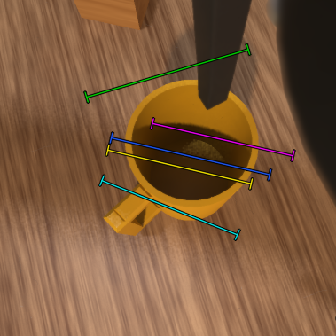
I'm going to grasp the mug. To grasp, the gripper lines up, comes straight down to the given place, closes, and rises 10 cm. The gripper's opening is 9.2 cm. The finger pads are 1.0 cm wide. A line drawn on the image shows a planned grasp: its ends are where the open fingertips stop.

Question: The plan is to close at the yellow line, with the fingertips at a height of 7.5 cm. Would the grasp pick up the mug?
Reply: Yes.
